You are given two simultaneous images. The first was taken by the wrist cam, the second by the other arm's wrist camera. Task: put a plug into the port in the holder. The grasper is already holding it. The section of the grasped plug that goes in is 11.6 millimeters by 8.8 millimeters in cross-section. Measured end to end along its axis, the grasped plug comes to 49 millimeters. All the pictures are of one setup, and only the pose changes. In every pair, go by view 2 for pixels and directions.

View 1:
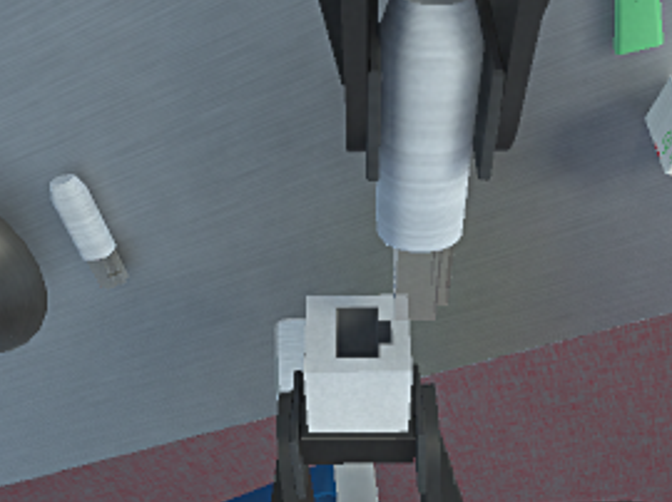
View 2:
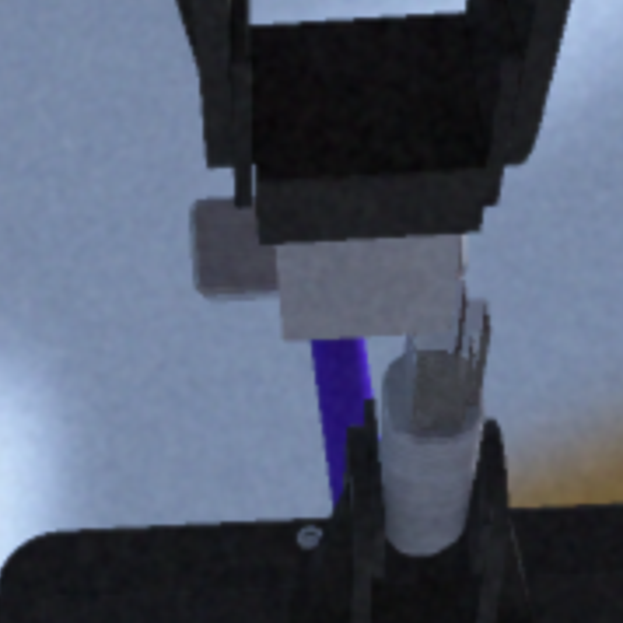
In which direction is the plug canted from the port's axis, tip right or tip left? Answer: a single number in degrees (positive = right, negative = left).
0
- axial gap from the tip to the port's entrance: 7 mm

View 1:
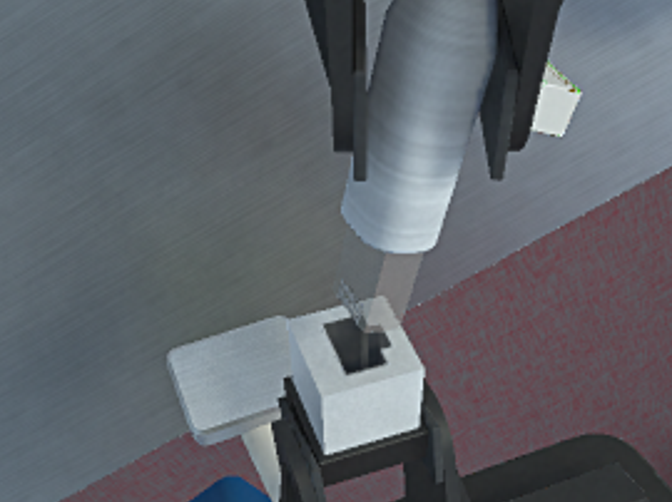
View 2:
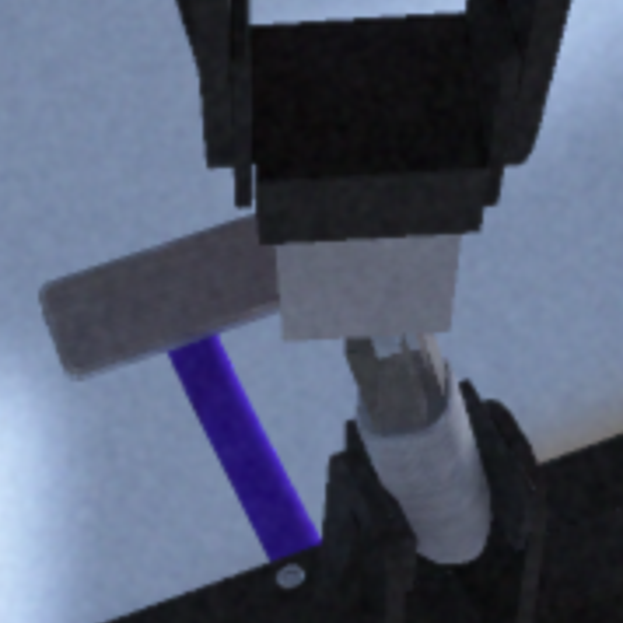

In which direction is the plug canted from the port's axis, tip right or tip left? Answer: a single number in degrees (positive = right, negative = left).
-16
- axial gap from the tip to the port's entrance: 8 mm

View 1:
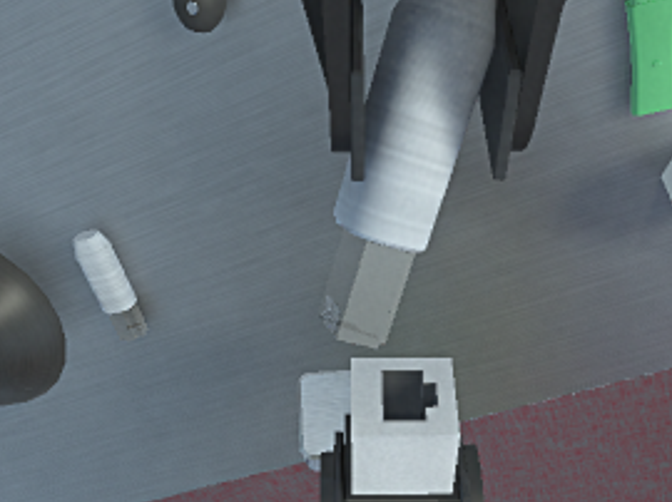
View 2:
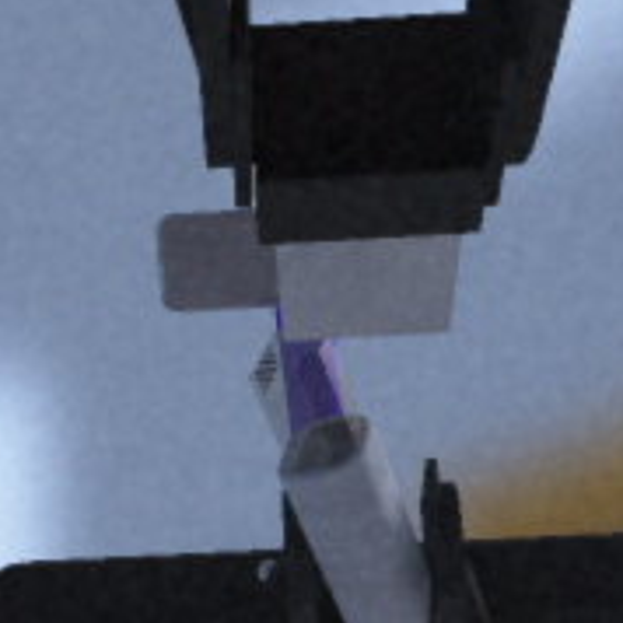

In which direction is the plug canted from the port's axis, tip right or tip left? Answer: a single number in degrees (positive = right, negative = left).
-18
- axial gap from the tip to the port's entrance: 19 mm

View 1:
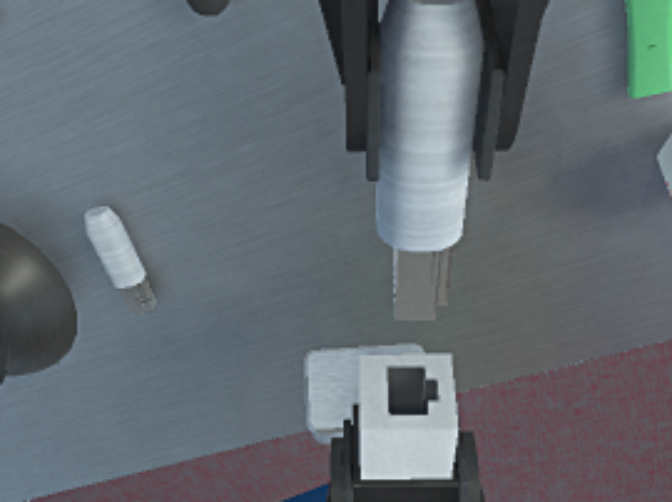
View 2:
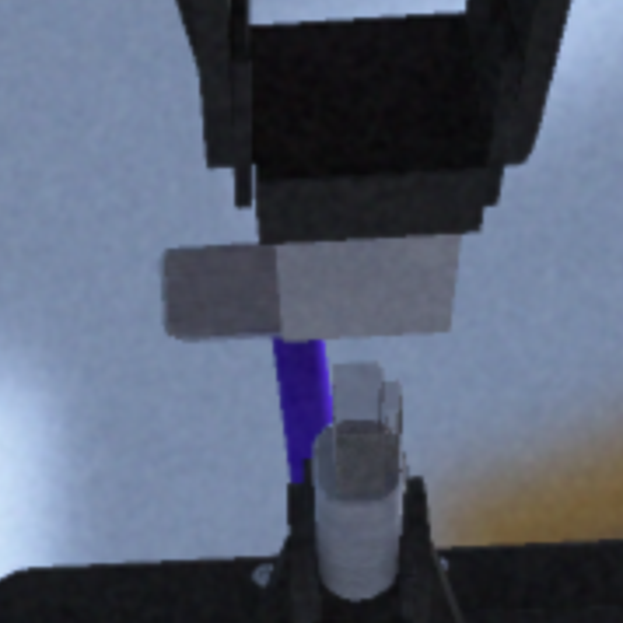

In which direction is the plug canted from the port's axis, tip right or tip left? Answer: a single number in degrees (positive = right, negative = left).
0
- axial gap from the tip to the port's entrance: 23 mm

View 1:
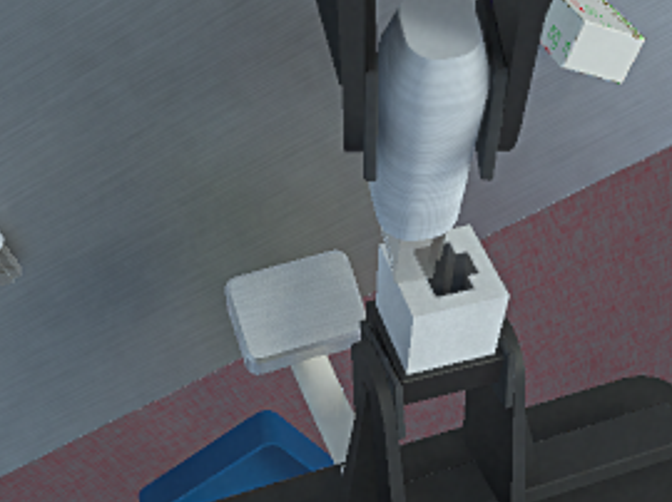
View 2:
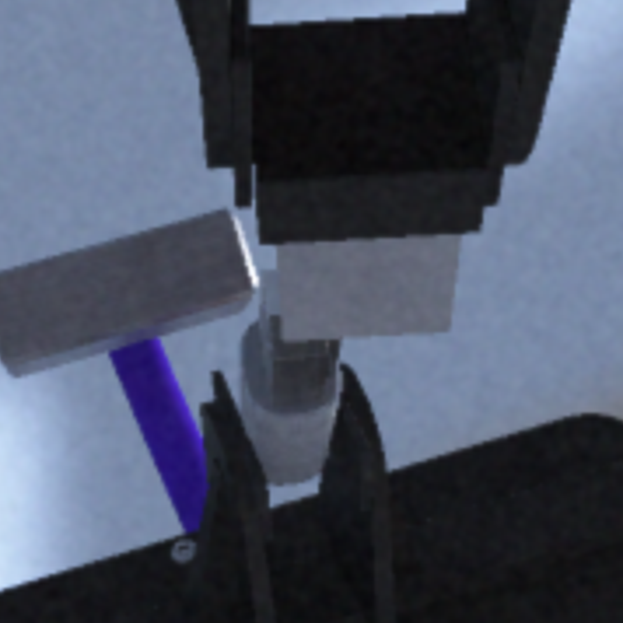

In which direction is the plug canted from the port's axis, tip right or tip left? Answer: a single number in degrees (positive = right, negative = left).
5
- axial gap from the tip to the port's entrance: 6 mm

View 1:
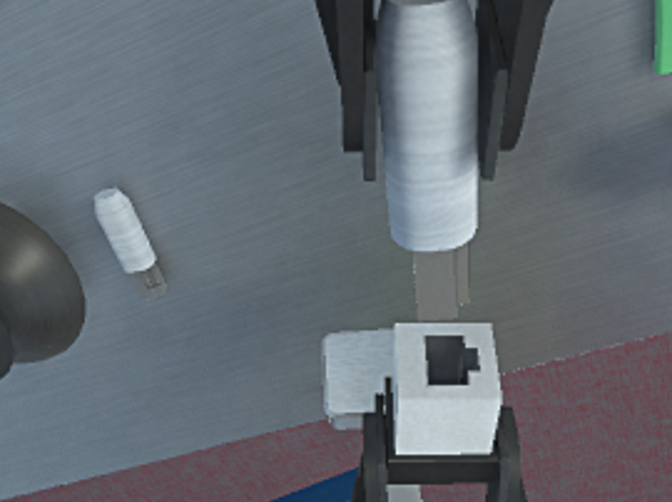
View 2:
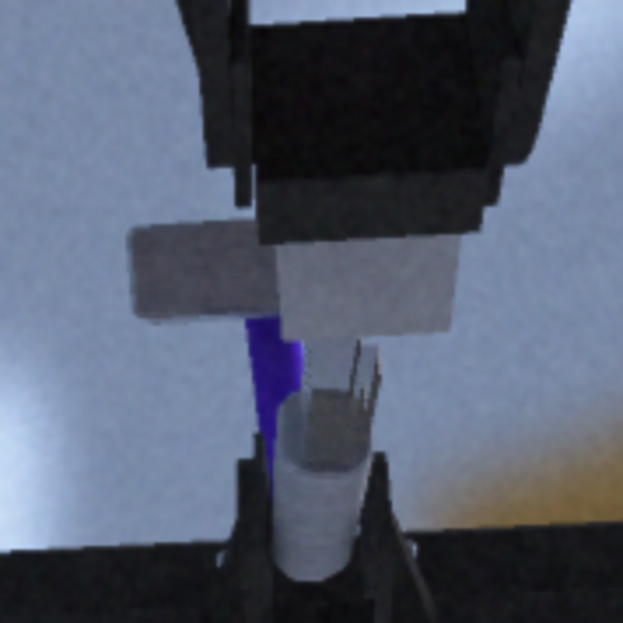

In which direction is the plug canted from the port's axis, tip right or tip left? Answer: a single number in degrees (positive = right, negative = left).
6
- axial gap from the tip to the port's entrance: 15 mm
